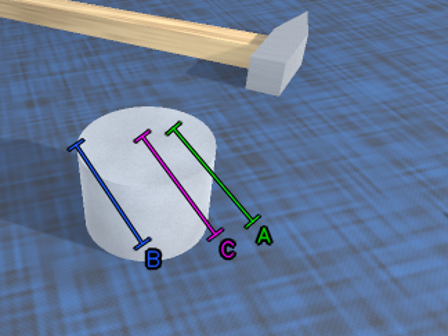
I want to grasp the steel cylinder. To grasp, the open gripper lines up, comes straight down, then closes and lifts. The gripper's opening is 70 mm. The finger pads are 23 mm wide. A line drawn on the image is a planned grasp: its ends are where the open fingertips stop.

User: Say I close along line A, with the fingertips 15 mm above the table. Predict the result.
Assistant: It slips out as the fingers close.
